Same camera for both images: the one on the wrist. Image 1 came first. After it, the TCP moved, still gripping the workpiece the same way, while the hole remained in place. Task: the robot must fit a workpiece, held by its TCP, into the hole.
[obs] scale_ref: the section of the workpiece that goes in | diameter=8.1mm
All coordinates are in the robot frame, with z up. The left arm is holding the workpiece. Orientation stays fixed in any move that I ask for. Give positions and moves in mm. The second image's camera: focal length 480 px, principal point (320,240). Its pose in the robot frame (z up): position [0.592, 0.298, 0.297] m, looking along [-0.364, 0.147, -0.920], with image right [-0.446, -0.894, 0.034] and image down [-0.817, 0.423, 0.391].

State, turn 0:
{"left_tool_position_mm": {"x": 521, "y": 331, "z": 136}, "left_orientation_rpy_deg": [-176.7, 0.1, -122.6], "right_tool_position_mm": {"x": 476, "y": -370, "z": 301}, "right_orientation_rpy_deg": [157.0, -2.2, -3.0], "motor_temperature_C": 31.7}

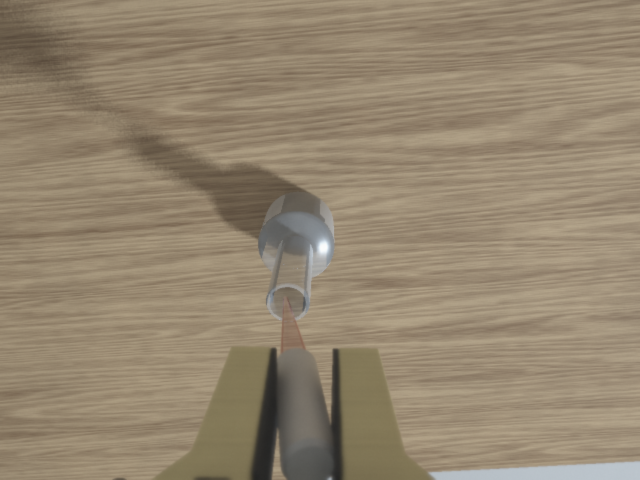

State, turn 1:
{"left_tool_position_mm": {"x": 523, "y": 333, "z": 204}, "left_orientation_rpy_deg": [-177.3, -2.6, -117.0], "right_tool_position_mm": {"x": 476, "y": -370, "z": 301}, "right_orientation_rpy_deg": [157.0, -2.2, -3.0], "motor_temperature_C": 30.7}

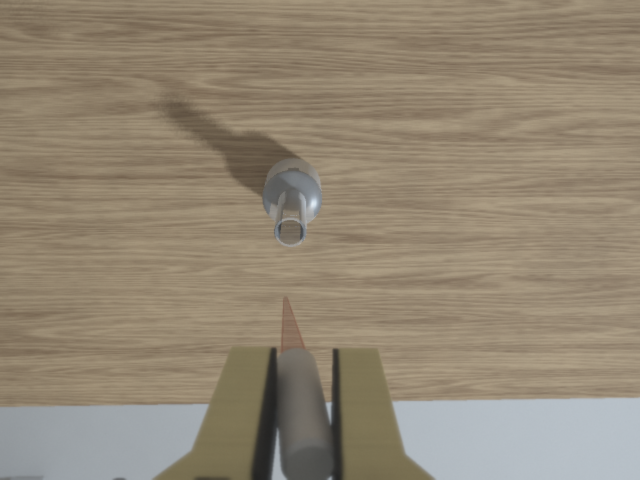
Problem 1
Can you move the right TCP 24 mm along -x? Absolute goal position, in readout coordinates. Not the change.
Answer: {"x": 452, "y": -370, "z": 301}
